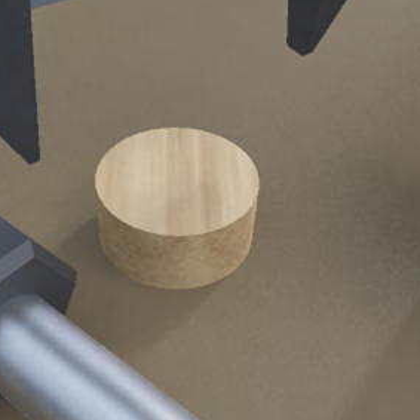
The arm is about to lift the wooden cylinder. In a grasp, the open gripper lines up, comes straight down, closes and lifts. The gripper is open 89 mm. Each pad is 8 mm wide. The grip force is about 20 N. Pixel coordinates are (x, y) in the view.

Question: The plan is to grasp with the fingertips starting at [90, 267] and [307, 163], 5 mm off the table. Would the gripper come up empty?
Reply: No
